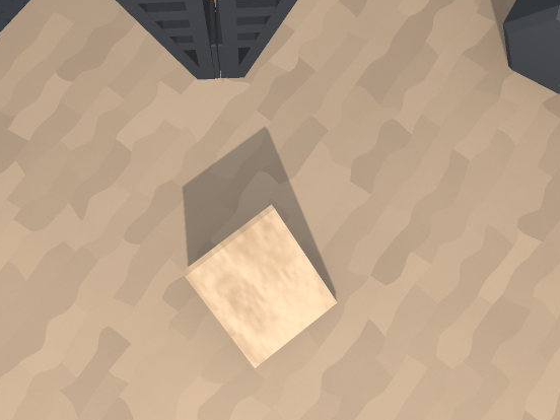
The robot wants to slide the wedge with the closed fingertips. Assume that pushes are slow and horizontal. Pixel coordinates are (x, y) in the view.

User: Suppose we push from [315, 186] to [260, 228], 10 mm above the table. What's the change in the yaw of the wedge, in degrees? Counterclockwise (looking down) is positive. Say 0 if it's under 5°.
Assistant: 25

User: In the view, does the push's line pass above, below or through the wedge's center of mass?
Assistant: Above it

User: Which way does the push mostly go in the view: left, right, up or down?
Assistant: left
